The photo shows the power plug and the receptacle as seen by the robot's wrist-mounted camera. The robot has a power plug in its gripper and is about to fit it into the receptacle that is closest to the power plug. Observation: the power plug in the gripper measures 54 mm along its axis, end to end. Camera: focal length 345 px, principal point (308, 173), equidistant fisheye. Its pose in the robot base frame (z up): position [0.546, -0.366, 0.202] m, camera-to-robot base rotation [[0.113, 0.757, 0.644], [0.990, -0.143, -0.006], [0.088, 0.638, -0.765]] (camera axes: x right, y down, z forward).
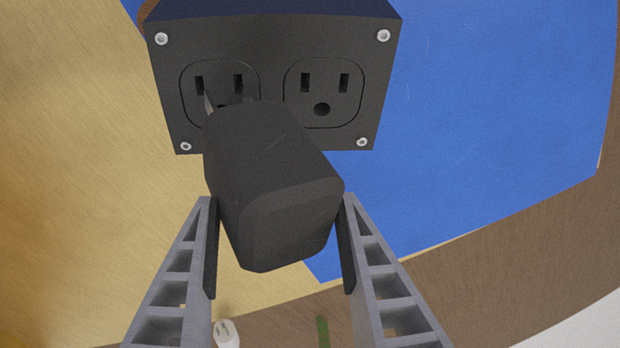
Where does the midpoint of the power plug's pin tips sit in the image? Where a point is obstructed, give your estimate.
(225, 107)
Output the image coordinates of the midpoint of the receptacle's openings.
(220, 97)
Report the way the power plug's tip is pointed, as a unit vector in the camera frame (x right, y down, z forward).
[-0.45, -0.67, 0.59]
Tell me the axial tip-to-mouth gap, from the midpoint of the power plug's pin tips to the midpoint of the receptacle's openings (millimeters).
3.1
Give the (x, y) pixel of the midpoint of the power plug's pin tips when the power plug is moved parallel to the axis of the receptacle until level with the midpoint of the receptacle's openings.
(226, 102)
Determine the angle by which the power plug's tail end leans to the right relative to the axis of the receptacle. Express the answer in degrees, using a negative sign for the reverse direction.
+21
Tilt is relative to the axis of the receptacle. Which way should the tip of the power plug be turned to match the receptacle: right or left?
Right
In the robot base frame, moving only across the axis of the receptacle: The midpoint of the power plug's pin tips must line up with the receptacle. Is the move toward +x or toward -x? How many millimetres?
2.3 mm -x
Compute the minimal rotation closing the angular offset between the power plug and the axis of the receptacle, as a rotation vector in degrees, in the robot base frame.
[22, -3, -3]
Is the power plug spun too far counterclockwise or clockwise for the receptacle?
Clockwise
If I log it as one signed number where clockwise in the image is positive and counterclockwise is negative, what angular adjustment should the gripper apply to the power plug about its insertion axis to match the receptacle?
-7°
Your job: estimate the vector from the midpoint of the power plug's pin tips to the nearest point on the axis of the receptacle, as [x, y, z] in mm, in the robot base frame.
[-2.3, -1.4, 0.3]
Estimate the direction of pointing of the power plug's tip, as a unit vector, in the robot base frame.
[-0.18, -0.35, -0.92]
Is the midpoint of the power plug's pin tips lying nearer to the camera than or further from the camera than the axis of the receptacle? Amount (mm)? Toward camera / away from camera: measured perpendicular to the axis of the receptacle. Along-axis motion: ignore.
1.5 mm further
